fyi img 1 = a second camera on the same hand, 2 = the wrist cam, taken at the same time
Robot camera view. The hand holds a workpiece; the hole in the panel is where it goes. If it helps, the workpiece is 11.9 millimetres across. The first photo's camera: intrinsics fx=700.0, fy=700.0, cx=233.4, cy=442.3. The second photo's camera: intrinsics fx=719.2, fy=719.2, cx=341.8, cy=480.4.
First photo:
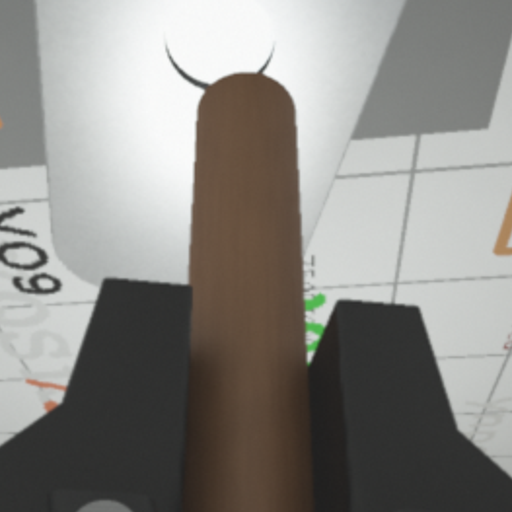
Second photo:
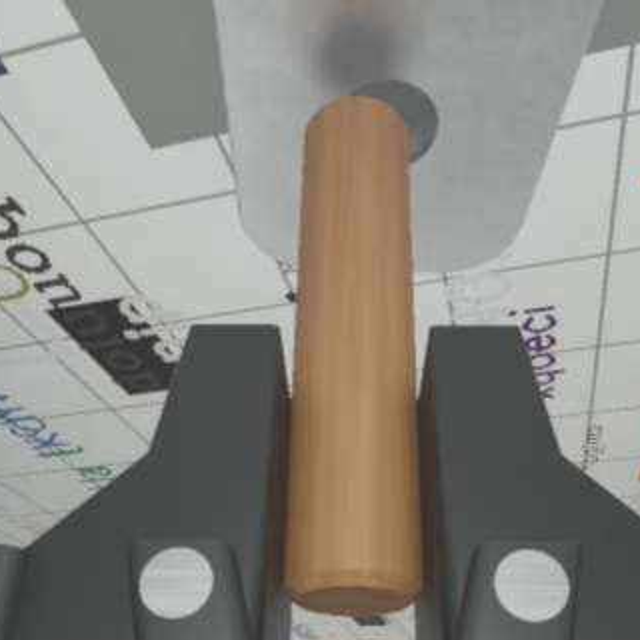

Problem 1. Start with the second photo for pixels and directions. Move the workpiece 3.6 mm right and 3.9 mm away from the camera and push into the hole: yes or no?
Yes. It's already straight, so go ahead.
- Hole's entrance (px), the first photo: (219, 44)
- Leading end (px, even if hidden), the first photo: (246, 111)
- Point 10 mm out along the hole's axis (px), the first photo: (218, 102)
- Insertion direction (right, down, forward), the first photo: [0.01, -0.90, 0.44]
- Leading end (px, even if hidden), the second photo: (355, 136)
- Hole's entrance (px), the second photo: (385, 127)
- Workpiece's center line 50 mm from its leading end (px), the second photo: (353, 551)
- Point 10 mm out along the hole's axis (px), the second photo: (387, 188)
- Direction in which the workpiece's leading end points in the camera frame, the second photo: [0.01, -0.91, 0.41]
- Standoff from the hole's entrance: 6.0 mm
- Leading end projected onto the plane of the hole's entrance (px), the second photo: (356, 100)
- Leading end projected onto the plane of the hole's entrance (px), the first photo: (246, 77)
